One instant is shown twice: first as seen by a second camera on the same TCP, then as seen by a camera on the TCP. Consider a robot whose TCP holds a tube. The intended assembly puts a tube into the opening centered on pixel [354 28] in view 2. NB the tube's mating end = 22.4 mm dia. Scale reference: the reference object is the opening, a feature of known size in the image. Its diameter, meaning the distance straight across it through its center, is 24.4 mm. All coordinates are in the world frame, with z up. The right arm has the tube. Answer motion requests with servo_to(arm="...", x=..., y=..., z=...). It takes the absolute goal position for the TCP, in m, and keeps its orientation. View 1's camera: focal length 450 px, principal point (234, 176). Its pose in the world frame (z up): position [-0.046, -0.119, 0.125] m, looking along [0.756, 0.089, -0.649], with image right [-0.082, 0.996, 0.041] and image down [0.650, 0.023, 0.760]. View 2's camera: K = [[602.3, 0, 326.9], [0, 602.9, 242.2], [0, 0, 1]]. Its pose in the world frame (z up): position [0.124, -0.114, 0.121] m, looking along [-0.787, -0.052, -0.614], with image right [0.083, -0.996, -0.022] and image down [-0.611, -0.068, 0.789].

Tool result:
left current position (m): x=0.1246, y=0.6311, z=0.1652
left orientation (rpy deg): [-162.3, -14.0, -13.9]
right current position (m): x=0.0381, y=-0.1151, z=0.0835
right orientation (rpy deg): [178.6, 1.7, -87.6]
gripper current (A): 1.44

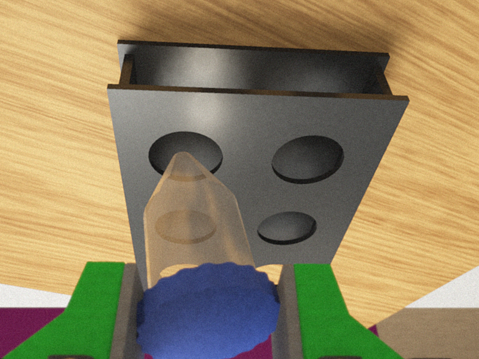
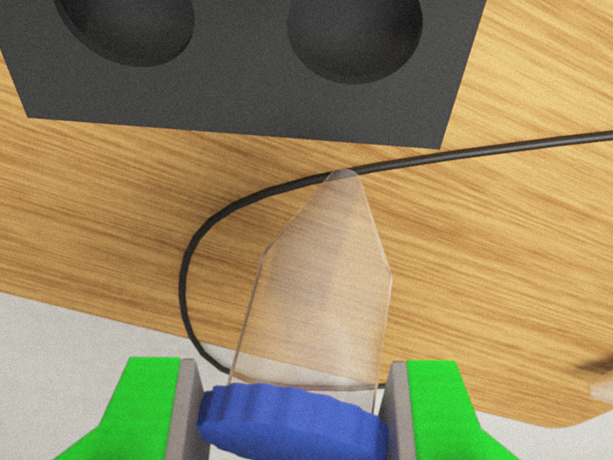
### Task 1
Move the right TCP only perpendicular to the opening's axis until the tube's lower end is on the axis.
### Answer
servo_to(arm="right", x=0.0573, y=-0.1147, z=0.0835)

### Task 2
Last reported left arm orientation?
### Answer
[-162.3, -14.0, -13.9]
